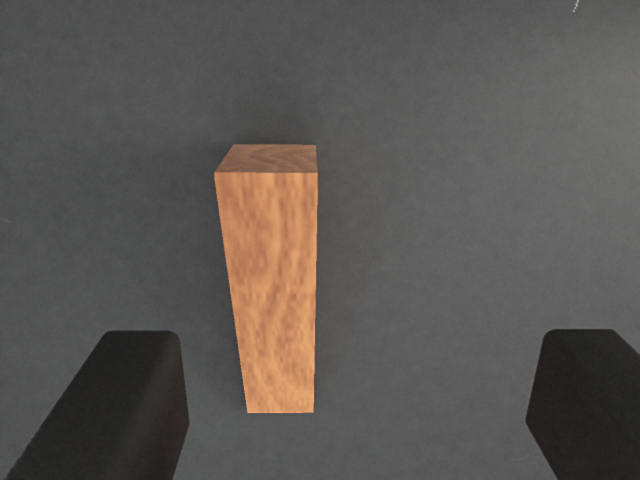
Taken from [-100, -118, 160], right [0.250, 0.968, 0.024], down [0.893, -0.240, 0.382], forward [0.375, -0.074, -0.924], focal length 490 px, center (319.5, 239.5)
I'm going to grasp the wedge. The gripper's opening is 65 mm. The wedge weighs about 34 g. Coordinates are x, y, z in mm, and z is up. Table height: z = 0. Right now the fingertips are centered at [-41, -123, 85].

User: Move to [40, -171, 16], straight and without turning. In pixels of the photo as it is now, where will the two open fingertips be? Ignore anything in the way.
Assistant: [184, 454] and [353, 452]

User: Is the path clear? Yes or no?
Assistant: Yes

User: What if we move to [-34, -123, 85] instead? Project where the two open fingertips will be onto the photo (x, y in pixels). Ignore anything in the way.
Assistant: [199, 407] and [534, 404]

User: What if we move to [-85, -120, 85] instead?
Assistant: [107, 146] and [530, 148]

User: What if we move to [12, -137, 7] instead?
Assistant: [248, 365] and [420, 364]

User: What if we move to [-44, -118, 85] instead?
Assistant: [207, 358] and [558, 356]

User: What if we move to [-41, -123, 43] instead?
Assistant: [222, 278] and [466, 278]

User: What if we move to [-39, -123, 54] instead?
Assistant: [217, 304] and [479, 303]
